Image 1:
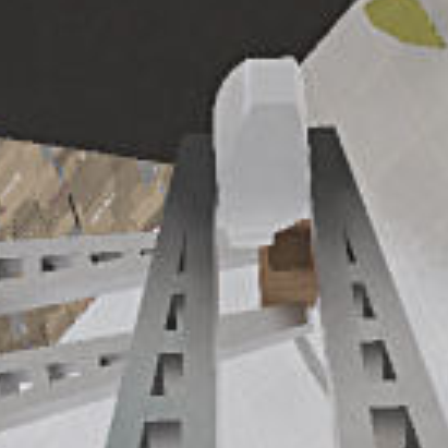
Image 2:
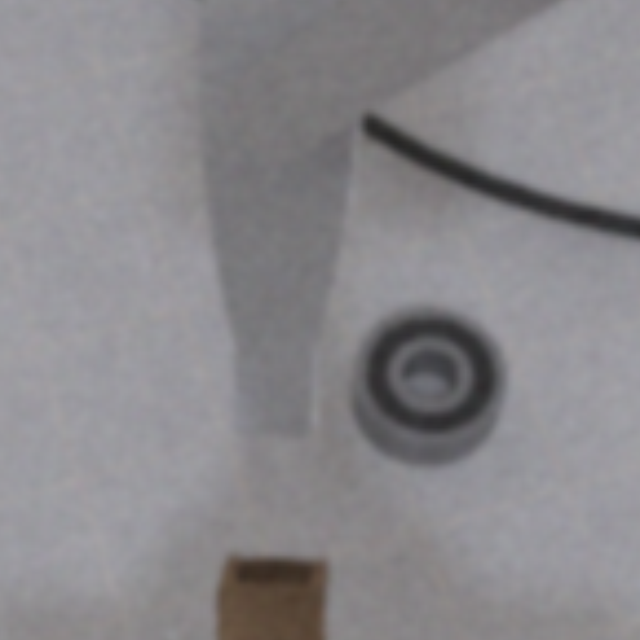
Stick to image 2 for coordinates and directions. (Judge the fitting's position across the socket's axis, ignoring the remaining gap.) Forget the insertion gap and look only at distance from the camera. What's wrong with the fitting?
Too close to the camera.
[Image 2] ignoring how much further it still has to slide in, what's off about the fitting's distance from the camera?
it's too close
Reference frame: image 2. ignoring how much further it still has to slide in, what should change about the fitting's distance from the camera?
make it farther
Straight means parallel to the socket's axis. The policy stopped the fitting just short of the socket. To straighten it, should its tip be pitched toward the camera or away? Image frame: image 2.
Its tip should be pitched away from the camera.
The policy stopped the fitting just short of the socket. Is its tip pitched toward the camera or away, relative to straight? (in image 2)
Its tip is pitched toward the camera.
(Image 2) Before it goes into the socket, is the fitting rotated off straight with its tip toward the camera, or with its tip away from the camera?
It's rotated with its tip toward the camera.
